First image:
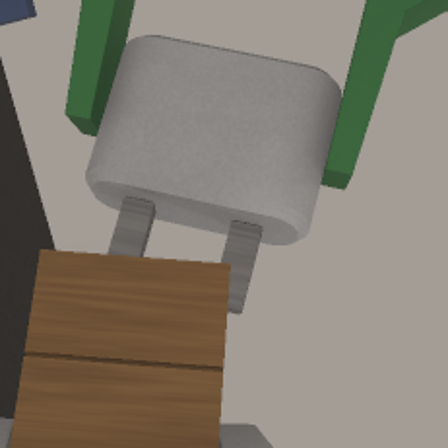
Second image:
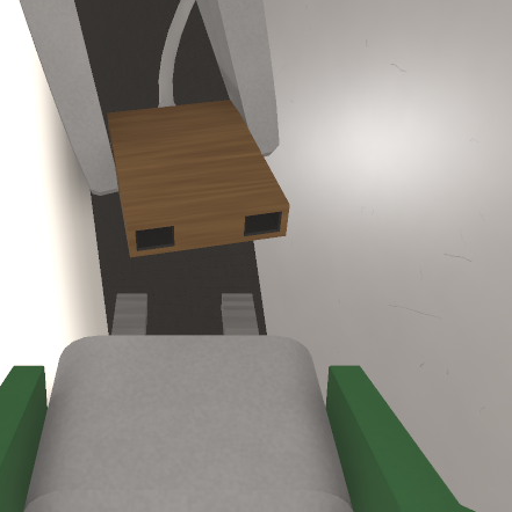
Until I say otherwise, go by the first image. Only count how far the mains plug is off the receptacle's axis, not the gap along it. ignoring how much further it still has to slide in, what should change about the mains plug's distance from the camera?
make it closer

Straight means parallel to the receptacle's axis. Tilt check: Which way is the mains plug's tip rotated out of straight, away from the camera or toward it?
The tip is rotated 8° away from the camera.

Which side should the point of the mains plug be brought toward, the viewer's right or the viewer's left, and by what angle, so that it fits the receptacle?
The viewer's right, 9°

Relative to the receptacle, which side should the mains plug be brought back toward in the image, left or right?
Left

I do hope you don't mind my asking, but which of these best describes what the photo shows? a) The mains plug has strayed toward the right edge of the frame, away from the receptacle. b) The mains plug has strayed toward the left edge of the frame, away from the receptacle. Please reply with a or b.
a
